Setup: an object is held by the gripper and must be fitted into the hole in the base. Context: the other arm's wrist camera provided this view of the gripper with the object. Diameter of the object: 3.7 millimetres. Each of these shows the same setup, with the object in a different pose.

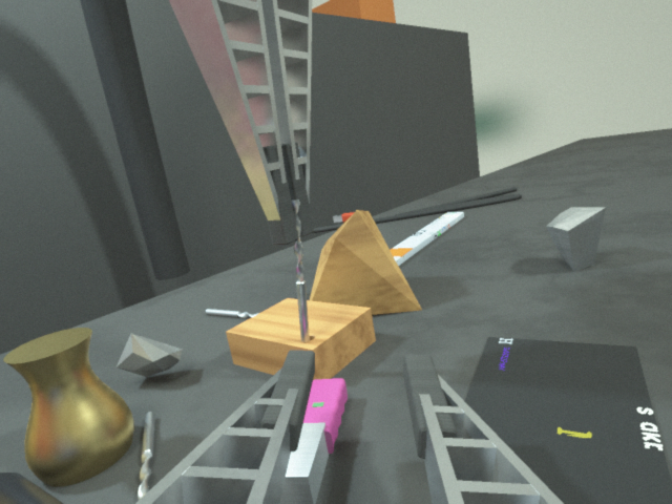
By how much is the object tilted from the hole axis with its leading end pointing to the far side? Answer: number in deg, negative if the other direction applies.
4

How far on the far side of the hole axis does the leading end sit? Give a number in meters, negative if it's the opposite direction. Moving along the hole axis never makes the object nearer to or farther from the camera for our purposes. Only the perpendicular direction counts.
-0.0028

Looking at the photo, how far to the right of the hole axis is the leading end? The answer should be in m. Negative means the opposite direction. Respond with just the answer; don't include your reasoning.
-0.0016

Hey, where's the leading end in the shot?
[305, 340]

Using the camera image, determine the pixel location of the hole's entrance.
[308, 337]

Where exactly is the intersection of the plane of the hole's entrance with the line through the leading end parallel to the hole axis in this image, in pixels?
[305, 341]

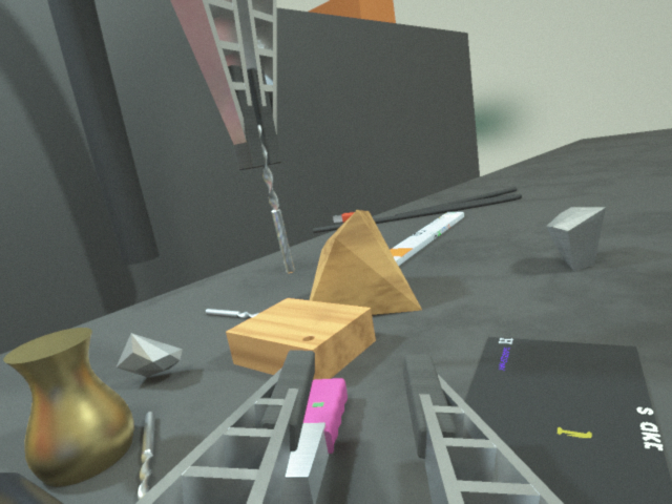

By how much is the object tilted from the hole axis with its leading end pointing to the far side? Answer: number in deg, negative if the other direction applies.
3

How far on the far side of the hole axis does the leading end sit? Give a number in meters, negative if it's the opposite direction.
0.0033

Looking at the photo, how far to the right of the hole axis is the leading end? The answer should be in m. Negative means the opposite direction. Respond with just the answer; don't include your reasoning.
-0.0021

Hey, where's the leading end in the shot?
[290, 271]

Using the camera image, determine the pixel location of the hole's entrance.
[308, 337]

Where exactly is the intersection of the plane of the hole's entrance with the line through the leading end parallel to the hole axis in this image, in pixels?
[303, 335]

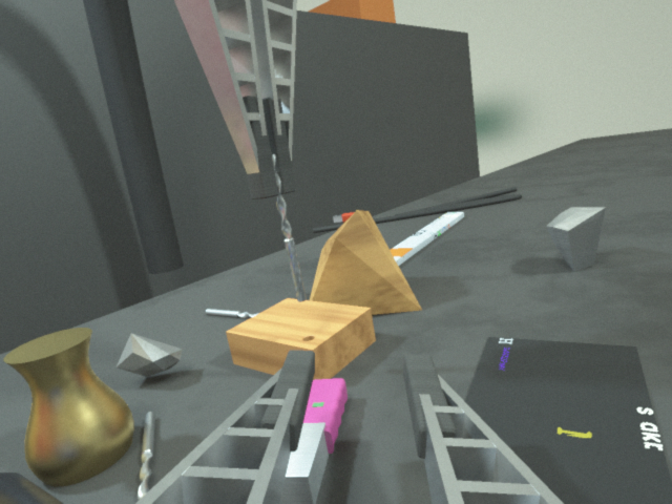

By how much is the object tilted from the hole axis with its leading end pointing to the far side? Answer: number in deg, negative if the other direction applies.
2

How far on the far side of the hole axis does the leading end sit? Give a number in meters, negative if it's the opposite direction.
-0.0021

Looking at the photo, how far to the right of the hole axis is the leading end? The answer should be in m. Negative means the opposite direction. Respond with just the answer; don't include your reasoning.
0.0003

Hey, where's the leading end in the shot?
[302, 300]

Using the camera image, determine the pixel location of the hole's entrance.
[308, 337]

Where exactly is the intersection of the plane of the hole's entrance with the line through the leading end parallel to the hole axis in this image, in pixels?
[309, 339]

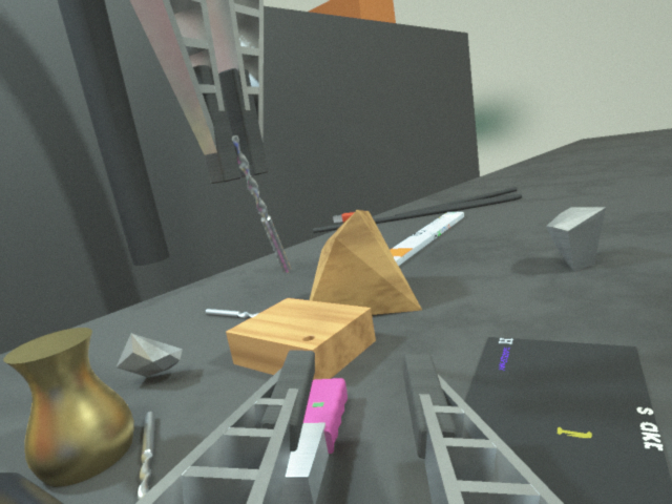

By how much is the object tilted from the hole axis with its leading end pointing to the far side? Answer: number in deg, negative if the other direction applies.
23

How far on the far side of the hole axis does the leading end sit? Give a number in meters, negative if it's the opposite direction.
0.0022

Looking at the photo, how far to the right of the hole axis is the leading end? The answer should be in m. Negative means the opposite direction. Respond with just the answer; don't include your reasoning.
-0.0033

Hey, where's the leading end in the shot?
[287, 270]

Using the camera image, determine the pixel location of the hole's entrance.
[308, 337]

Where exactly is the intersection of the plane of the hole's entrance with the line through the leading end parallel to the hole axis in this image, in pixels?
[300, 337]
